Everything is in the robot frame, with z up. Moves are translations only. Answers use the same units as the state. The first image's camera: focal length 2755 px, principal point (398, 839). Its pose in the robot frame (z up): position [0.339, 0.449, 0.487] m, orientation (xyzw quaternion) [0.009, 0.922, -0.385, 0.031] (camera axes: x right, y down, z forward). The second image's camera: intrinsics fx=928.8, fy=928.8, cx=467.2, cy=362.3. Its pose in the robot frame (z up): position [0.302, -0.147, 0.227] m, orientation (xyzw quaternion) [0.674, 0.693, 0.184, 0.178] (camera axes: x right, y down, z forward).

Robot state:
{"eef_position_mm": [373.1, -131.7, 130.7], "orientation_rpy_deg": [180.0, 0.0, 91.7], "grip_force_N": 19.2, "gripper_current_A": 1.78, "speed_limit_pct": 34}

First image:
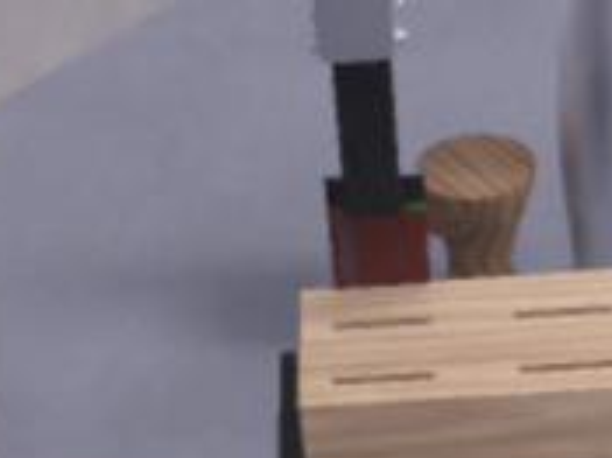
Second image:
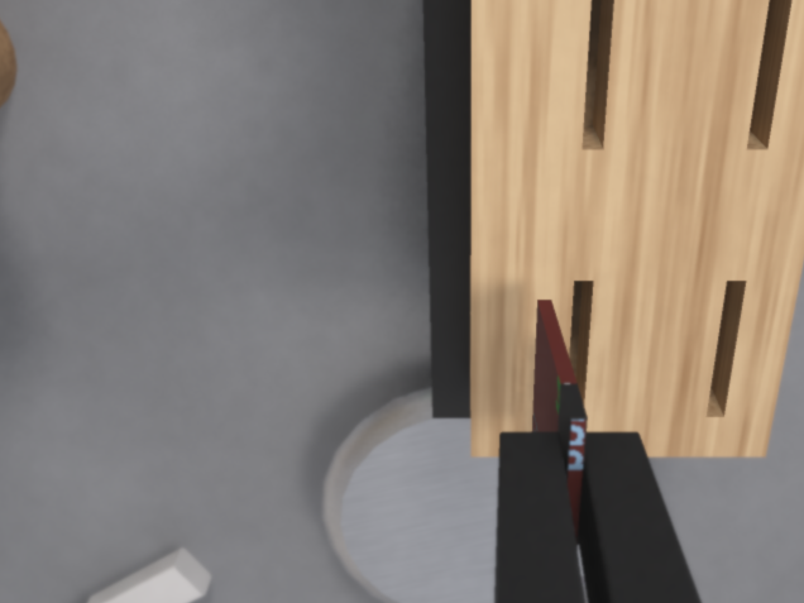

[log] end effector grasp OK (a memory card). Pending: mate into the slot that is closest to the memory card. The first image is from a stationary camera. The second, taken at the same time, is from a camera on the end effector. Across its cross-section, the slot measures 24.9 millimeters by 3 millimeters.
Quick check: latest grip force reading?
19.2 N
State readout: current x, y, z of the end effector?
[373.1, -131.7, 130.7]
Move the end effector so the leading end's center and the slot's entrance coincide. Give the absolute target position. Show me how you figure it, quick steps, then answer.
Now at [373.1, -131.7, 130.7]
Move by [0.5, 6.6, -7.0]
x: 373.1 + 0.5 = 373.6
y: -131.7 + 6.6 = -125.1
z: 130.7 - 7.0 = 123.7
Answer: [373.6, -125.1, 123.7]
